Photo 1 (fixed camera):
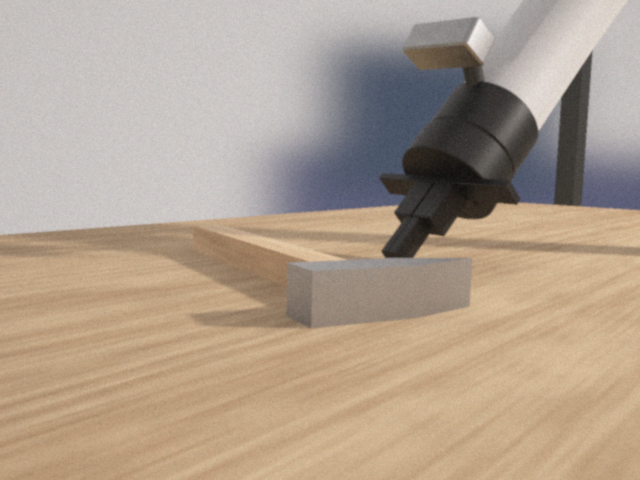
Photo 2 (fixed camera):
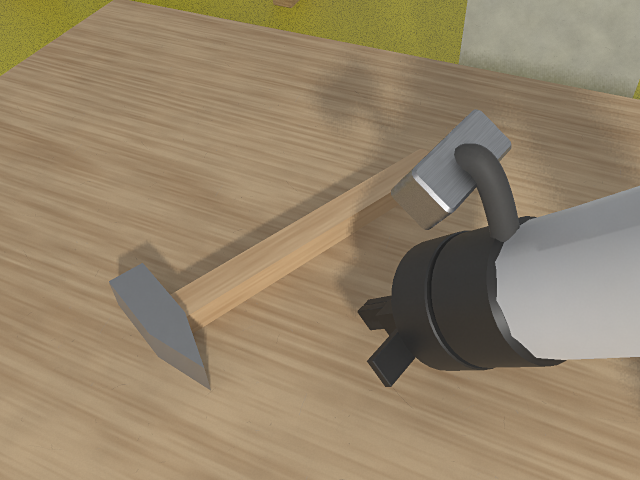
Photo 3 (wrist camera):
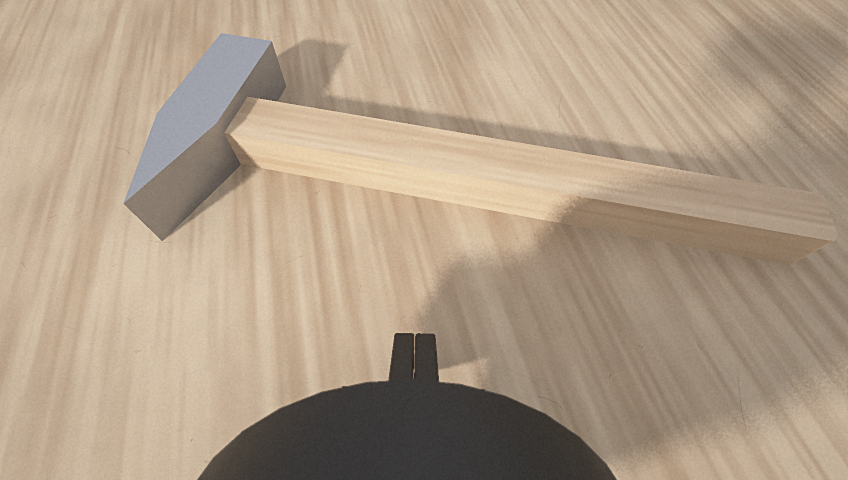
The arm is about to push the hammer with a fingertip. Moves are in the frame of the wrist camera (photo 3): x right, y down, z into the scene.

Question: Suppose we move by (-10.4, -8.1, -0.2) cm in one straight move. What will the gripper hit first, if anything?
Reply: Nothing
